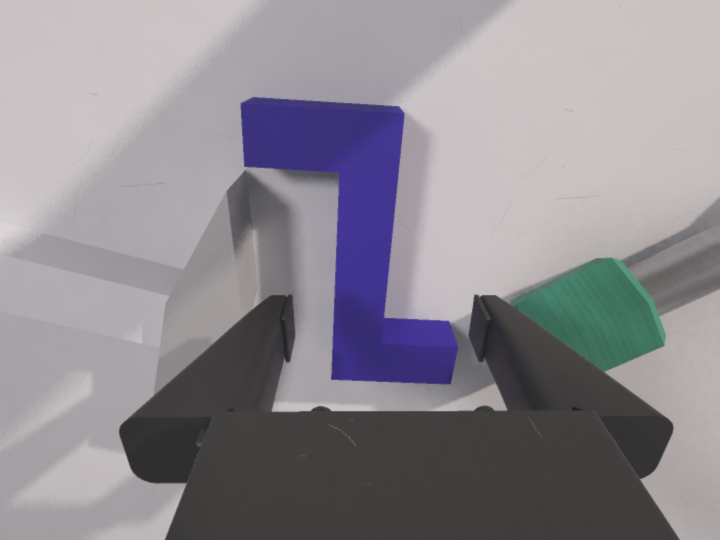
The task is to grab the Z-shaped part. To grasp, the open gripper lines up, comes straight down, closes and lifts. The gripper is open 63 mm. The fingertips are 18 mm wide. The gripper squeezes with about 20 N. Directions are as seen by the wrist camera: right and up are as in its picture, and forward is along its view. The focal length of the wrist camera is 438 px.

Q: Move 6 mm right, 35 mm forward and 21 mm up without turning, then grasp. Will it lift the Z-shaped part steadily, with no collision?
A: Yes
